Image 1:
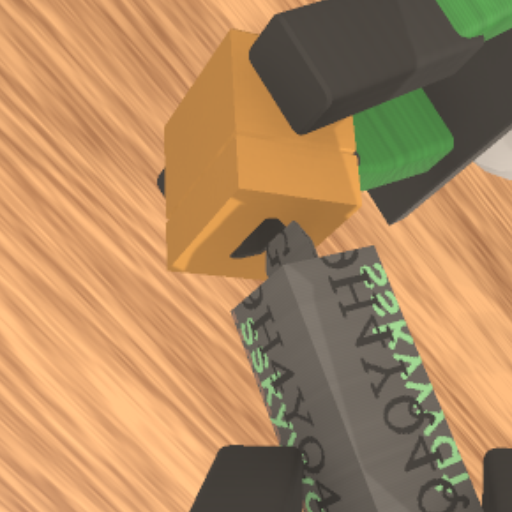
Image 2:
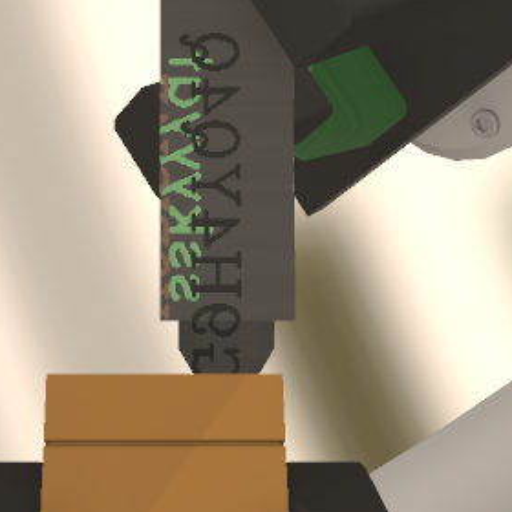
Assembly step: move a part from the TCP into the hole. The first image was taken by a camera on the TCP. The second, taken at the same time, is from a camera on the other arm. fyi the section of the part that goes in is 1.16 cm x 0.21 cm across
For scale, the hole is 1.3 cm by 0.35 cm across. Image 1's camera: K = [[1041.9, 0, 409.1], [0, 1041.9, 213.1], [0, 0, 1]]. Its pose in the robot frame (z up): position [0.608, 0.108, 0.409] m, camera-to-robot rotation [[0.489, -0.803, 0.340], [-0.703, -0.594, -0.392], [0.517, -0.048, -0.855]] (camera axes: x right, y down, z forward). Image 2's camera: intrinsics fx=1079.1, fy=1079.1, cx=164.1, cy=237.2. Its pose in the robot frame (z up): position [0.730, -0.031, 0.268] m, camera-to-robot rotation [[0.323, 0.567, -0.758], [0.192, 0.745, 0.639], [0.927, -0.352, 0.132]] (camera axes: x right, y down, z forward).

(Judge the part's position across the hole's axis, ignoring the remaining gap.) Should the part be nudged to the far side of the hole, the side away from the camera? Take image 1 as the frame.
Yes
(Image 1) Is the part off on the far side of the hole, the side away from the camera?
No
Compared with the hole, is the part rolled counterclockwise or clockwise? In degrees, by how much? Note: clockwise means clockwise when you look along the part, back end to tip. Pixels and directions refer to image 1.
2° clockwise
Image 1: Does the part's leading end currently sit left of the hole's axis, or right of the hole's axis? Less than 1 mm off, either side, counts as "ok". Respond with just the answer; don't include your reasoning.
Right
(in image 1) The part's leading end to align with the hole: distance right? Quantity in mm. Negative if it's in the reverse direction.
-3
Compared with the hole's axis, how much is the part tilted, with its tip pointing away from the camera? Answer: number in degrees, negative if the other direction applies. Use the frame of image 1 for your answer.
-8
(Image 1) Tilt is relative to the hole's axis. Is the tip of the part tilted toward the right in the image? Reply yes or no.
no
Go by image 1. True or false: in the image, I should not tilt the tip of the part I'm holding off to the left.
True
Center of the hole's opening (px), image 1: x=260, y=239
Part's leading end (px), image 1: x=283, y=232
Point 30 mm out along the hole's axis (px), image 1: x=274, y=463
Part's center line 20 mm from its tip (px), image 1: x=340, y=378
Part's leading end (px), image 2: x=226, y=373
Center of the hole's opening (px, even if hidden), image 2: x=164, y=392
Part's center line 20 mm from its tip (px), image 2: x=225, y=208
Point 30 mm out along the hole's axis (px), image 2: x=164, y=165
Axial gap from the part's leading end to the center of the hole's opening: 2 mm
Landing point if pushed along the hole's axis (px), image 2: x=226, y=392
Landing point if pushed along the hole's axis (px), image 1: x=282, y=216
